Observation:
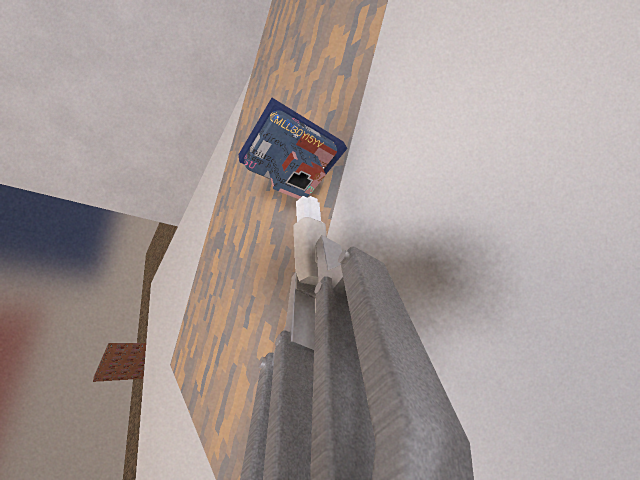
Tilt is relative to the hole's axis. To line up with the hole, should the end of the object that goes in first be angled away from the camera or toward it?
away
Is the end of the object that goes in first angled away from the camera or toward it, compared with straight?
toward
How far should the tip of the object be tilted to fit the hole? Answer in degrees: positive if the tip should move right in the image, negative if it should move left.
-12°
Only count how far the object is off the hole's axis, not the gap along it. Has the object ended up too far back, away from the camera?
Yes
